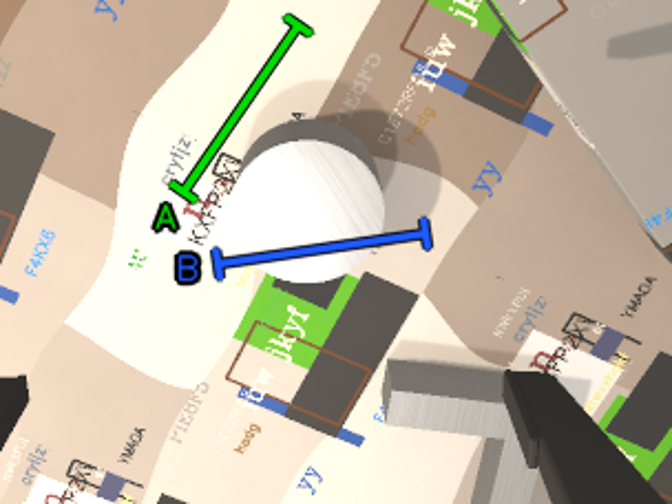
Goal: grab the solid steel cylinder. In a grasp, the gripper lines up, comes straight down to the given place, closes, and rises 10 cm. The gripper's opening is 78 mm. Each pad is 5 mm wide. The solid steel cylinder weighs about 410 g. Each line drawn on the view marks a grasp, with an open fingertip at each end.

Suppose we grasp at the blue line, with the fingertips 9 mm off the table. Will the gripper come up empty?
Yes
